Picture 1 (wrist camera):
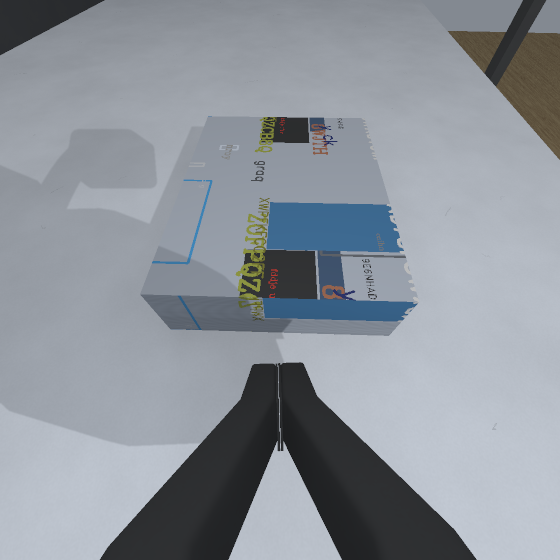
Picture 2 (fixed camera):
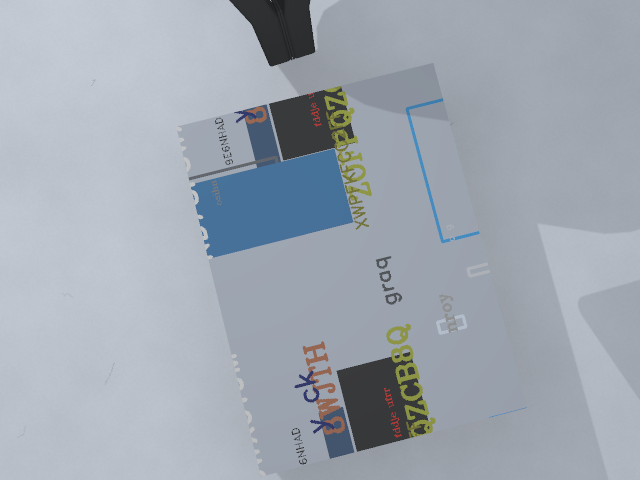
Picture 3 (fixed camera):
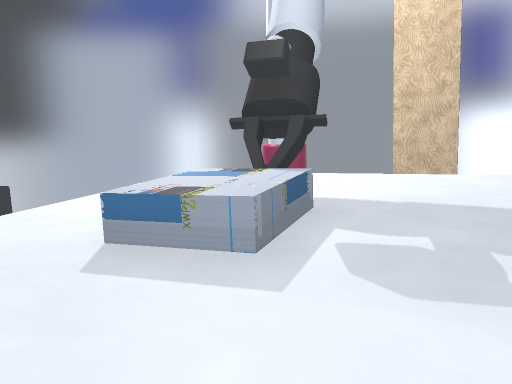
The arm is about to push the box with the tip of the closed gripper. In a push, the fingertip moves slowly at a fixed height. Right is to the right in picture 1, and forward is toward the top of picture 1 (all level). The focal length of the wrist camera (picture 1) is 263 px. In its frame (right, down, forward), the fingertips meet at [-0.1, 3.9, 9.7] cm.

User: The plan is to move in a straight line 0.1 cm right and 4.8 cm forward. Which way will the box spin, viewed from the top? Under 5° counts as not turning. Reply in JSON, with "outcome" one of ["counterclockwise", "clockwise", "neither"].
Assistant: {"outcome": "neither"}
